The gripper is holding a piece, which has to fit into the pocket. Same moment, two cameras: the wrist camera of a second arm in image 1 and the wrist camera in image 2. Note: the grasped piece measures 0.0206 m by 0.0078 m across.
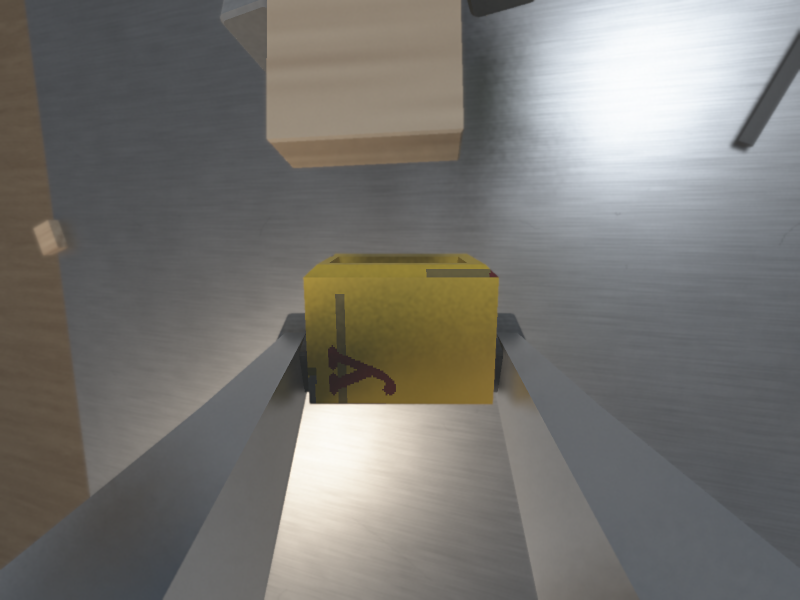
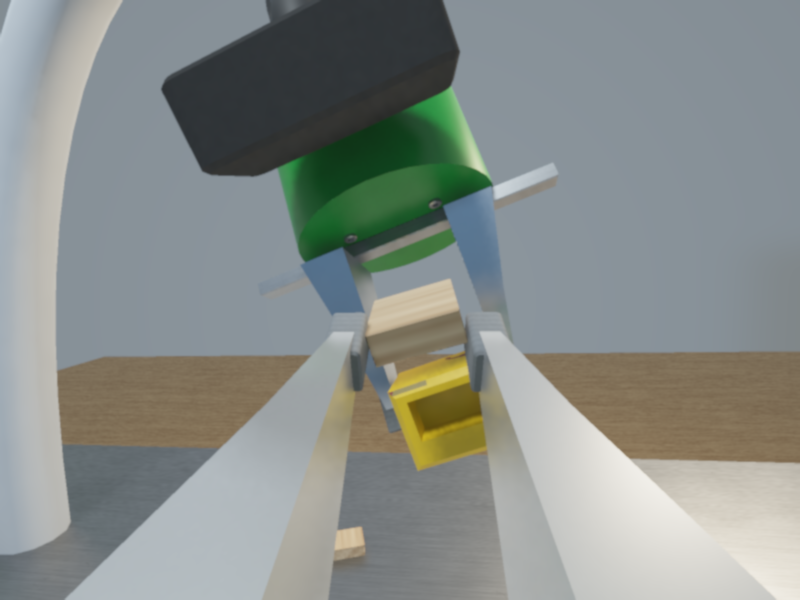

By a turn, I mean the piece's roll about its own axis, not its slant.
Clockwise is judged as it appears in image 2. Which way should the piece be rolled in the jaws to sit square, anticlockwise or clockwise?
clockwise
